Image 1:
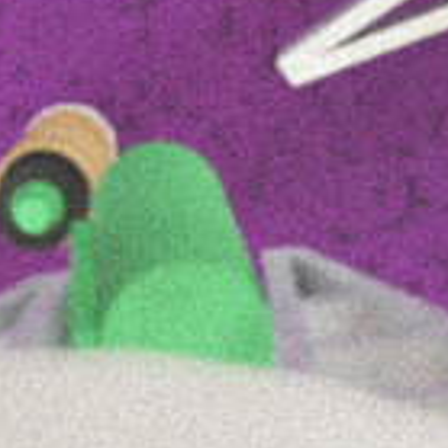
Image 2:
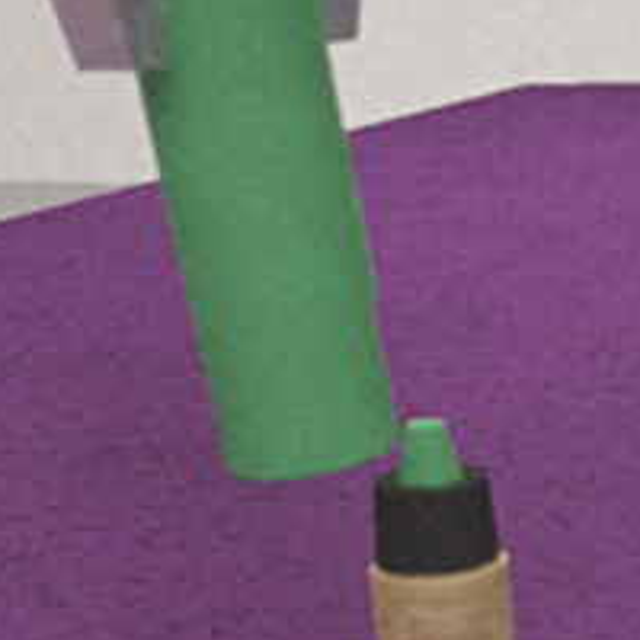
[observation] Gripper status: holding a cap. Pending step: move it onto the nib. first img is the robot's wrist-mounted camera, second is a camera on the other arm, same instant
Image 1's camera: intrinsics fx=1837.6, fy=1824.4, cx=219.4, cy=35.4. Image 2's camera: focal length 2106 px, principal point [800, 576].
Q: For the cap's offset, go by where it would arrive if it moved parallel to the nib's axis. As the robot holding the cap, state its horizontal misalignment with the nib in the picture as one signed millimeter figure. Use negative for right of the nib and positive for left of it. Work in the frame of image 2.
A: +10.3 mm
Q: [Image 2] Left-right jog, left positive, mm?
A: -10.3 mm
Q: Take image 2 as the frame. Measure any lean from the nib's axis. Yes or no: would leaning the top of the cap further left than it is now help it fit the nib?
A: no
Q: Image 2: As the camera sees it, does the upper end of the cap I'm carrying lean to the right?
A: No
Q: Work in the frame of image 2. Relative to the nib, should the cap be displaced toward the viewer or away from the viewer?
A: Away from the viewer
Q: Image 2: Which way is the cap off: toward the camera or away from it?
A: Toward the camera, 10.7 mm.
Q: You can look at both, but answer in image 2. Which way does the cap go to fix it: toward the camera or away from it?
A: Away from the camera, 10.7 mm.
